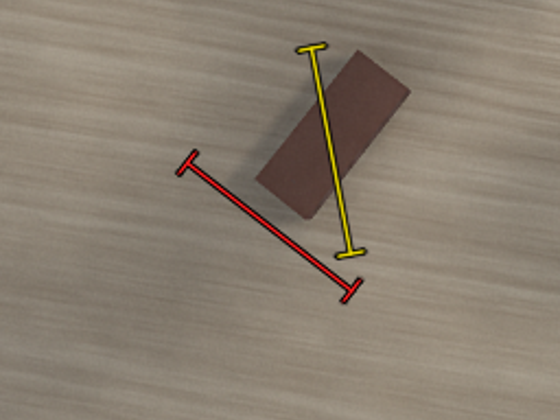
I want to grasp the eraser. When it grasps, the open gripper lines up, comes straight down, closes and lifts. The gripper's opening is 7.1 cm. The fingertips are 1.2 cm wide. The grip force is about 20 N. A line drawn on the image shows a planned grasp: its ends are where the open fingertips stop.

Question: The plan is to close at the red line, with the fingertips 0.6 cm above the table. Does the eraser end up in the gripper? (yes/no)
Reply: no
